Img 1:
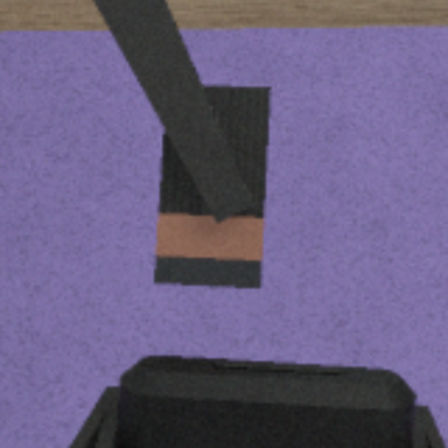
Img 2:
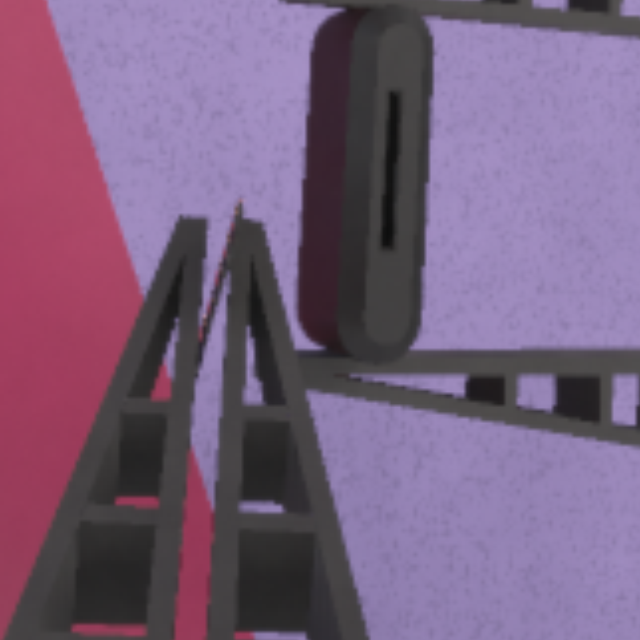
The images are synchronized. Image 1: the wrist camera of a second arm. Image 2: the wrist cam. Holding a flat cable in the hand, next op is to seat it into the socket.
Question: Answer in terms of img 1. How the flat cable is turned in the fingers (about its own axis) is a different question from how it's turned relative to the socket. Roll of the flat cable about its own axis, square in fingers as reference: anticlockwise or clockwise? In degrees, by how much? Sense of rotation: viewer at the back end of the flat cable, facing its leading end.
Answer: Clockwise, 12.2 degrees

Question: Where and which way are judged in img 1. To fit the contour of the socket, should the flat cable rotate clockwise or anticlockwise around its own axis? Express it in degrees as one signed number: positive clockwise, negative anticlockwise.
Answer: -12.2

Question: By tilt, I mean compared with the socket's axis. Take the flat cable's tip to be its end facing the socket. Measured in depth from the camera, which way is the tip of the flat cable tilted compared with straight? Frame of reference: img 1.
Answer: Toward the camera

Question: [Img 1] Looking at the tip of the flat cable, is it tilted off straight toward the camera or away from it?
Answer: Toward

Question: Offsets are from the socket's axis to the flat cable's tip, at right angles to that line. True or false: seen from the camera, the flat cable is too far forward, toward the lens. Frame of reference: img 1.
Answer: False

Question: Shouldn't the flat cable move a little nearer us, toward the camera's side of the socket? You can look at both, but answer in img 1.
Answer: Yes
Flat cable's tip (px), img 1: [207, 286]
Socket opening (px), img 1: [279, 369]
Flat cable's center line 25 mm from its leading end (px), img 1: [216, 112]
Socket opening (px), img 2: [391, 170]
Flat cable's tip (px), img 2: [218, 272]
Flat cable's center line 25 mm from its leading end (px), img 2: [217, 298]
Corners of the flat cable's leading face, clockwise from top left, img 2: [238, 197], [242, 199], [199, 349], [195, 348]
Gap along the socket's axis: 3.5 mm
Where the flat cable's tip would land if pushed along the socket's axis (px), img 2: [209, 270]
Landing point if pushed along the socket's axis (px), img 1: [205, 309]
